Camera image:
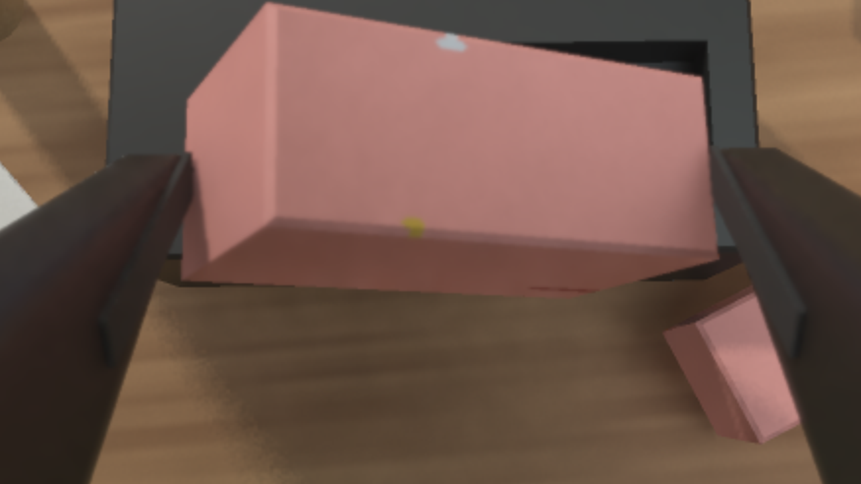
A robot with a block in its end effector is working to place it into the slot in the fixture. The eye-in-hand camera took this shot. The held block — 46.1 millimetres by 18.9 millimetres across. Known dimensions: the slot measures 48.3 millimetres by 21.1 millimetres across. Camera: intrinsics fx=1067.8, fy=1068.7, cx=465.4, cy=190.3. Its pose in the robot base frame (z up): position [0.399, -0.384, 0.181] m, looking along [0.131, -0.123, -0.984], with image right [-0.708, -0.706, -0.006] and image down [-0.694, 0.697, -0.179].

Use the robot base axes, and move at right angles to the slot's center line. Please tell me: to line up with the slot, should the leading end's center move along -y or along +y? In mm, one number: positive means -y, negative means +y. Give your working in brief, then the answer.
Move right ≈ 17.7 mm, along [-0.71, -0.71, 0.00]
Move down in the image ≈ -16.2 mm, along [-0.71, 0.71, 0.00]
y: 17.7 × -0.71 + -16.2 × 0.71 = -24.1 mm
=> +24.1
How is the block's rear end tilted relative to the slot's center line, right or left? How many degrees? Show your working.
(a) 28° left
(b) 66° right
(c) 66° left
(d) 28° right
Leading end at (388, 207)
20 mm back along its center line: (472, 162)
If it were straight, that would be at (372, 173)
The difference has a component of 99.2 px right
At about 10.49 px/mm, that's 99.2 / 10.49 = 9.5 mm
Its rear end leans asin(9.5 / 20) = 28° that way, so its leading end points left
=> d
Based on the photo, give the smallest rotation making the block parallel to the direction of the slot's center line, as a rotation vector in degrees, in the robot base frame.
[-23, 17, 0]
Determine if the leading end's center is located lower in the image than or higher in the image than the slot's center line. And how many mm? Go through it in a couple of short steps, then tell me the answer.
Leading end at (388, 207), slot at (533, 117)
Gap along the axis ≈ 22.3 mm
Pushed straight in, it lands at (401, 235)
Its miss has a component of 118.1 px down in the image
Scale that way ≈ 7.31 px/mm
Offset = 118.1 / 7.31 = 16.2 mm
=> Lower, 16.2 mm
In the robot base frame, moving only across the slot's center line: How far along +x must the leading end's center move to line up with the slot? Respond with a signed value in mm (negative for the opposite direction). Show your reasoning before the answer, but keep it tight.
Move right ≈ 17.7 mm, along [-0.71, -0.71, 0.00]
Move down in the image ≈ -16.2 mm, along [-0.71, 0.71, 0.00]
x: 17.7 × -0.71 + -16.2 × -0.71 = -1.1 mm
=> -1.1
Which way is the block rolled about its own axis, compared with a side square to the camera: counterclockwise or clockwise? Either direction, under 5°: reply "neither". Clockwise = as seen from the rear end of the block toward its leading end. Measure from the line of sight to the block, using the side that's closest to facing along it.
Clockwise
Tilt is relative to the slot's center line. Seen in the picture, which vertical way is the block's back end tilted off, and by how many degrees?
Up, 4°
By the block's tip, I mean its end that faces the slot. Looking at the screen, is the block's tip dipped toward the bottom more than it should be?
Yes
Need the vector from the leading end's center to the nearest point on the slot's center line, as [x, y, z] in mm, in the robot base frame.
[-1.1, -24.0, 0.0]
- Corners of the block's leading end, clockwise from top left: (192, 109), (552, 153), (560, 293), (187, 275)
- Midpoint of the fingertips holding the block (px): (452, 167)
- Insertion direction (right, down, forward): [0.01, 0.18, 0.98]
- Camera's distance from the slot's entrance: 14.6 cm
